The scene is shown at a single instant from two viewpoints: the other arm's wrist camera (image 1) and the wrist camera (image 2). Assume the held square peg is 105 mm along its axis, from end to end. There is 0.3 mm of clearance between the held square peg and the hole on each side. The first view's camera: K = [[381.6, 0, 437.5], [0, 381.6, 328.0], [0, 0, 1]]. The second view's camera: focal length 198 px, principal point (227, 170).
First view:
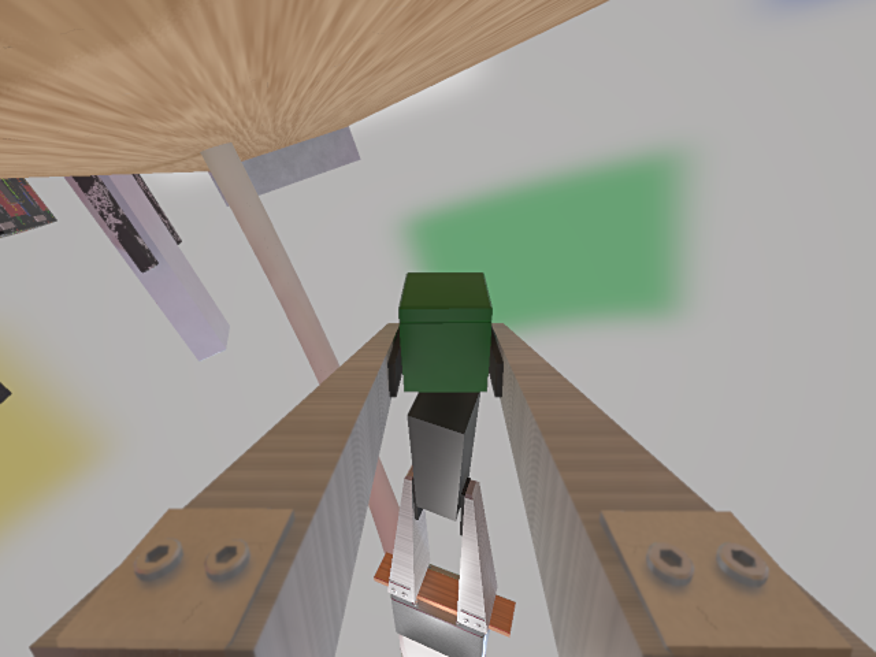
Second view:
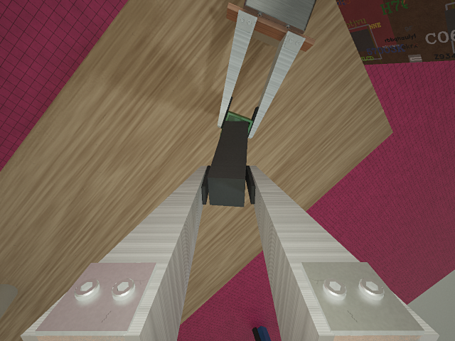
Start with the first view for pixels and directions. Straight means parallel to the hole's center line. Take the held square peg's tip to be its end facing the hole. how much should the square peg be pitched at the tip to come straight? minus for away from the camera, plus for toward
-16°

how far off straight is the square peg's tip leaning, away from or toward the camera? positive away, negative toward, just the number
-16°
